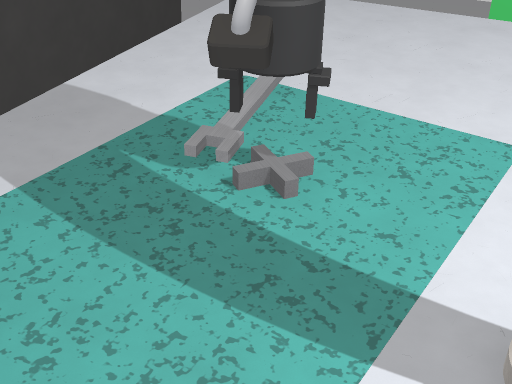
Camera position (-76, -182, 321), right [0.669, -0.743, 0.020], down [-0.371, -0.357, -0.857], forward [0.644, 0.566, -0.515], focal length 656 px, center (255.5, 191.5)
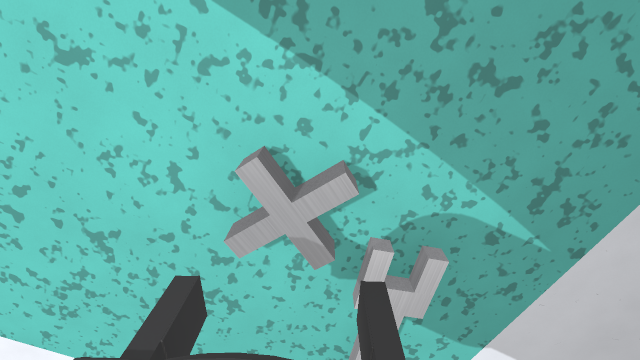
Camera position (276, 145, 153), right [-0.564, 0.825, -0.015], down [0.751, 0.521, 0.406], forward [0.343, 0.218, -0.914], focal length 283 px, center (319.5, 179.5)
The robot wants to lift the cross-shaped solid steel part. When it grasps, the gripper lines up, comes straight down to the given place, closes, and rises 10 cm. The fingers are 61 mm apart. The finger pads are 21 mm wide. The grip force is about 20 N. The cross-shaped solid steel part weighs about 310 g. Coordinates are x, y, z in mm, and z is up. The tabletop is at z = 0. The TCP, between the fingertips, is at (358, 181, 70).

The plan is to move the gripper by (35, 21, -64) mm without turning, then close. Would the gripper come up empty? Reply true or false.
true
